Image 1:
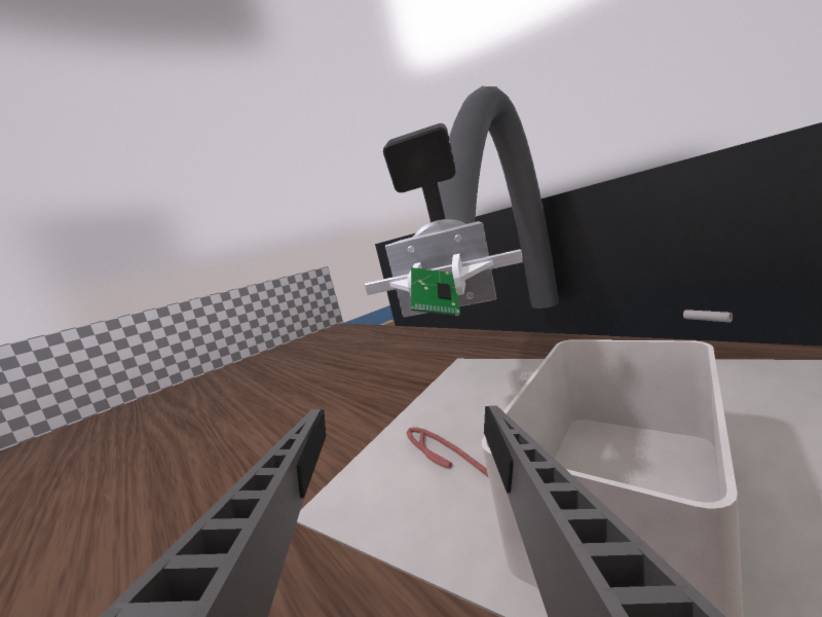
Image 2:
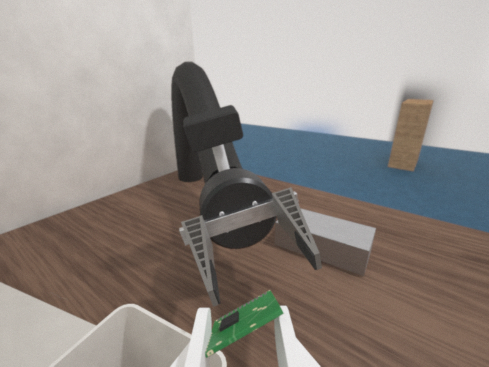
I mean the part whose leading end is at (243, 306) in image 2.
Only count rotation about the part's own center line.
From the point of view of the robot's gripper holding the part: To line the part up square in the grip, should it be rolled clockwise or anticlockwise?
clockwise
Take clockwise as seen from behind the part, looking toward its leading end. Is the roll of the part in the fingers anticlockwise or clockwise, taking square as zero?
anticlockwise
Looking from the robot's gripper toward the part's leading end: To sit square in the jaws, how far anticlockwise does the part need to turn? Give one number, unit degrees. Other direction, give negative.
-26
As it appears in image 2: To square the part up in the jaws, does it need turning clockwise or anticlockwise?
clockwise
